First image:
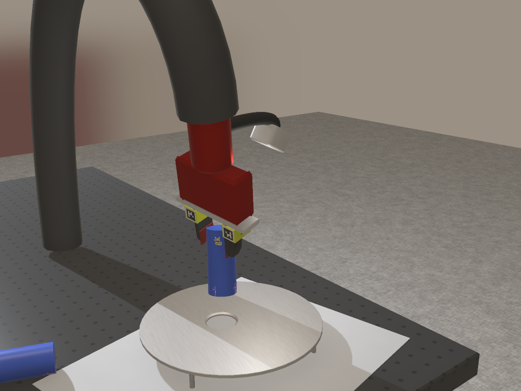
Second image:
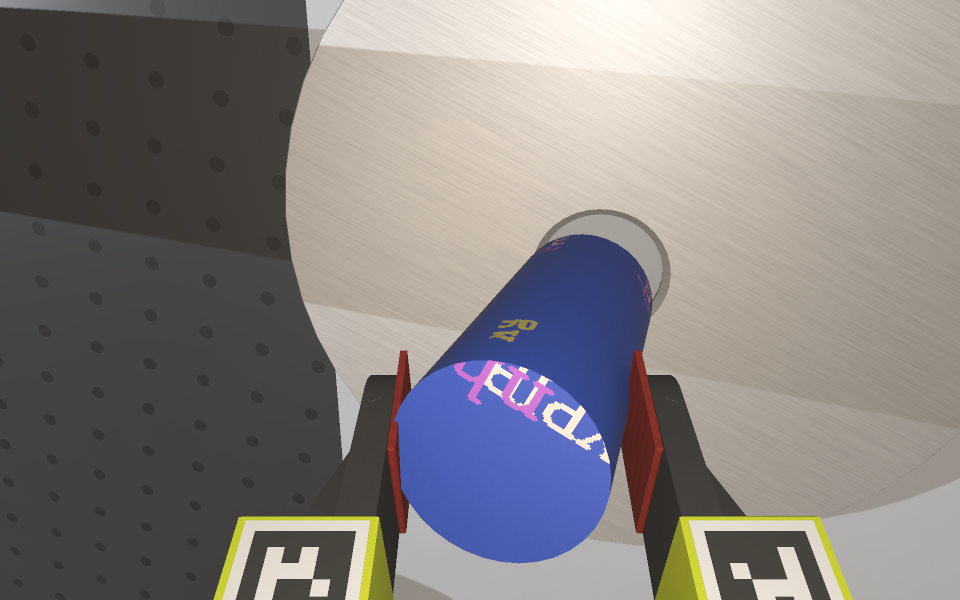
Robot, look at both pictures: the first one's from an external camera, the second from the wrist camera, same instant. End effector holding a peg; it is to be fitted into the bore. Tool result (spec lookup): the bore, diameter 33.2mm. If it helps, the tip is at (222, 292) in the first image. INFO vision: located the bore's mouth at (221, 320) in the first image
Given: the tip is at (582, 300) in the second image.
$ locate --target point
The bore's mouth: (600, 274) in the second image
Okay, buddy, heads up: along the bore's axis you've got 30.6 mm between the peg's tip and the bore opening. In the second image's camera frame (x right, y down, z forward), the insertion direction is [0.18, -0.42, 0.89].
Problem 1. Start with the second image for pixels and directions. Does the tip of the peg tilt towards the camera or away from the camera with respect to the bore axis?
away

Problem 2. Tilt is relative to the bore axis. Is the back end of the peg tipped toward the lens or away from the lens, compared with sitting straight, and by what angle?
Toward the lens, 6°

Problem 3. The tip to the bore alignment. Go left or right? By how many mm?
right, 3 mm

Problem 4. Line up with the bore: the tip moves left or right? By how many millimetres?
right, 3 mm

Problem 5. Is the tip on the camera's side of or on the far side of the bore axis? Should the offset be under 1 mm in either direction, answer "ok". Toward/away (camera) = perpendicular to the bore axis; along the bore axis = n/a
camera's side

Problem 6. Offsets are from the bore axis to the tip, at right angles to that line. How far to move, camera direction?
6 mm away from the camera.
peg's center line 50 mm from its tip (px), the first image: (221, 247)
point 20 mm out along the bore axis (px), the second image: (596, 307)
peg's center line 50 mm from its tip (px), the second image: (533, 394)
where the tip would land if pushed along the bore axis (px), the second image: (589, 251)
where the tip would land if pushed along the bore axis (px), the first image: (223, 317)

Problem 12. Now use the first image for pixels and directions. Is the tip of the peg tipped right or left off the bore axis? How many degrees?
0°

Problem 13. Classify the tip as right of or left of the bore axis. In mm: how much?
right, 2 mm

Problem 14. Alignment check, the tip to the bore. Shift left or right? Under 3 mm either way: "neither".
neither
